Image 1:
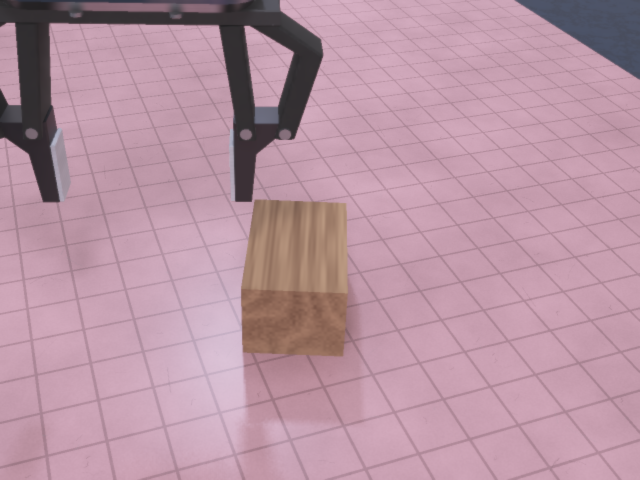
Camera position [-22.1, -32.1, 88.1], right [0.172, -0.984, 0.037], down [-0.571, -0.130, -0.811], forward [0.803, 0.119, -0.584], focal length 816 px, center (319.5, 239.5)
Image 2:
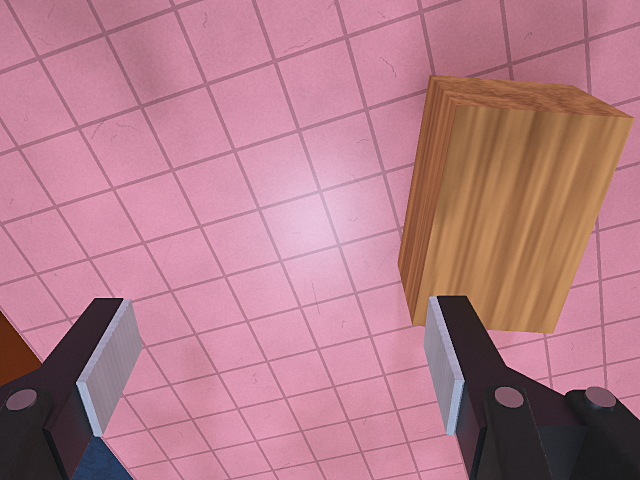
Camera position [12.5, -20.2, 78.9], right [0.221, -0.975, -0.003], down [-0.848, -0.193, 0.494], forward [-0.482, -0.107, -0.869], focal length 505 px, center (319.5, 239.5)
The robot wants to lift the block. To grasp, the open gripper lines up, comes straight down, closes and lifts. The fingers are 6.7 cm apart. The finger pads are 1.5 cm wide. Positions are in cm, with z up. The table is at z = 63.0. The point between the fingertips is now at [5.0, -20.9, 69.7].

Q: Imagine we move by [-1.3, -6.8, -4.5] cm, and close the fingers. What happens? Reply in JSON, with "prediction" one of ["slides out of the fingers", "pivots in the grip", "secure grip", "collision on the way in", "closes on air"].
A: {"prediction": "secure grip"}

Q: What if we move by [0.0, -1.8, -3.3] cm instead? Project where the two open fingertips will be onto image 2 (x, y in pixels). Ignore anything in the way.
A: [234, 262] and [463, 260]

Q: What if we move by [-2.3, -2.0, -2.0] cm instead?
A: [224, 350] and [452, 349]
